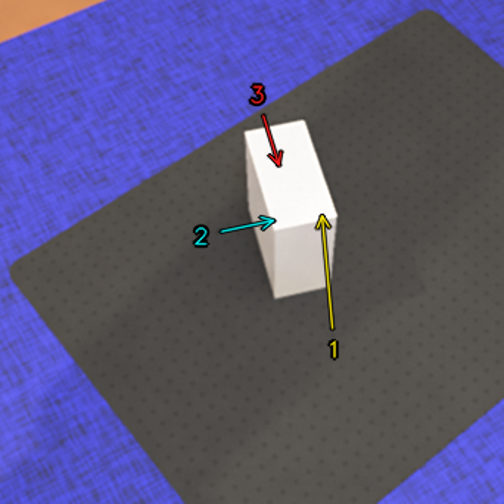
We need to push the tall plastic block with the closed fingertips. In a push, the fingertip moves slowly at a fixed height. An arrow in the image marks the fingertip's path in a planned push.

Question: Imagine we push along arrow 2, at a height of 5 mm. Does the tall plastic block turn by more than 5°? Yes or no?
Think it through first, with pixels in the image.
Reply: The push goes from (221, 231) to (273, 220).
In the image, it goes mostly right.
The center of mass is at (288, 212). Projected to the push's height, it's at (288, 242).
The push's line passes above the center of mass.
Pushing right, above the center of mass, turns it clockwise.
Answer: Yes
